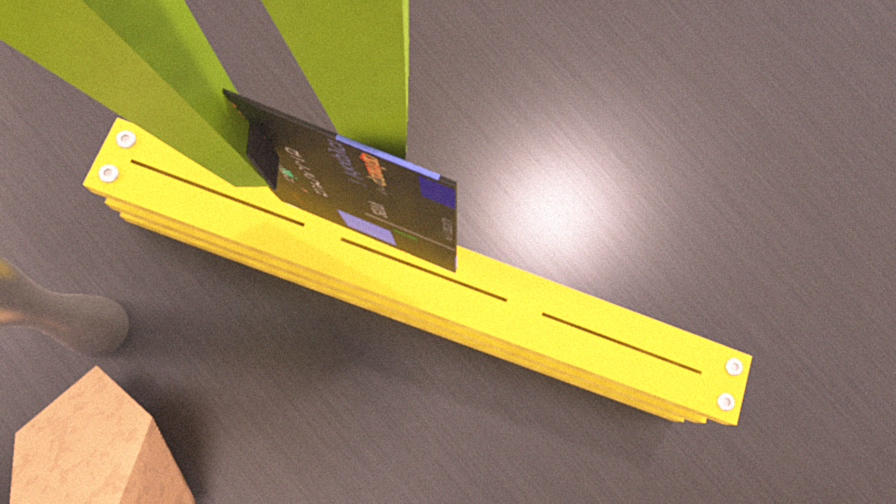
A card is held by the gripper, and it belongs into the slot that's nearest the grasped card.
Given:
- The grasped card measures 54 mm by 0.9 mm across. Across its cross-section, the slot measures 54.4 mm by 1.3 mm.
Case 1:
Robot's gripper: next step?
Swing the card's rear end 9 degrees to the right, pivoting on its lower end. Turn it 4 degrees anticlockwise, as seen from its rear end. Shift the card 18.0 mm to the right and 6.5 mm toward the bottom of the picture. Then slide it straight in.
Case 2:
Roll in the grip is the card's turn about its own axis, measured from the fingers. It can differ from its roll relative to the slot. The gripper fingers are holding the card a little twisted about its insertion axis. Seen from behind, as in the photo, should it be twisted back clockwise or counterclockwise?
Counterclockwise
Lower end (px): (367, 235)
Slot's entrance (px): (424, 270)
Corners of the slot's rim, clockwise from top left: (344, 237), (504, 297), (503, 301), (342, 241)
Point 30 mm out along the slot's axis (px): (438, 248)
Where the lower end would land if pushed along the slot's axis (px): (366, 247)
